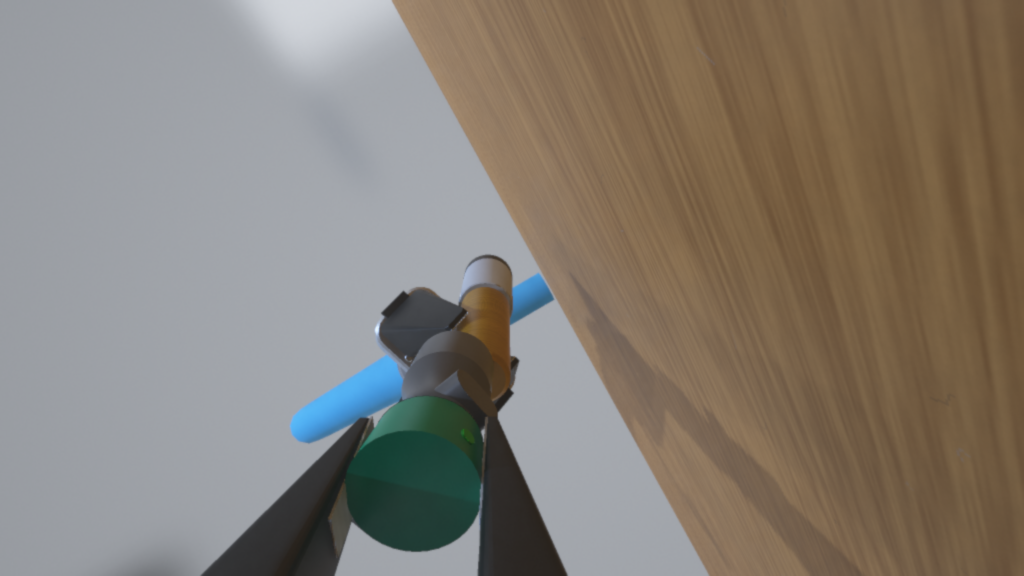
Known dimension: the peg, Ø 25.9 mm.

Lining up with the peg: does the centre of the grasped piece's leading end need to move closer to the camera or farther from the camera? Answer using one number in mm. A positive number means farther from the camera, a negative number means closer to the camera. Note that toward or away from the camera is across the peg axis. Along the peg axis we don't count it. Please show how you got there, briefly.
Leading end at x=454, y=367, peg at x=478, y=379
Gap along the axis ≈ 2.7 mm
Pushed straight on, it lands at x=455, y=364
Its miss has a component of 12.7 px closer to the camera
Scale that way ≈ 2.13 px/mm
Offset = 12.7 / 2.13 = 6.0 mm
Answer: 6.0
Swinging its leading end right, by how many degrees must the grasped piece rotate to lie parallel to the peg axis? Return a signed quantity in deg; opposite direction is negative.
-3
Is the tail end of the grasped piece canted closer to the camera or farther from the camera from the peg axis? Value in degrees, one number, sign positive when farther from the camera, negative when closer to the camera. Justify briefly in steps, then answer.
If it were straight, the grasped piece would be seen about 32° from end-on
It's seen about 23° from end-on
Its tail end leans 32 - 23 = 9° closer to the camera, so its leading end points farther from the camera
Answer: -9
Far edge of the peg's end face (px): x=475, y=402
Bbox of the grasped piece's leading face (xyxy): [415, 330, 493, 404]
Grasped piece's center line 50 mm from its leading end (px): x=433, y=431
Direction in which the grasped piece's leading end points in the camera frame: [0.00, -0.22, 0.98]
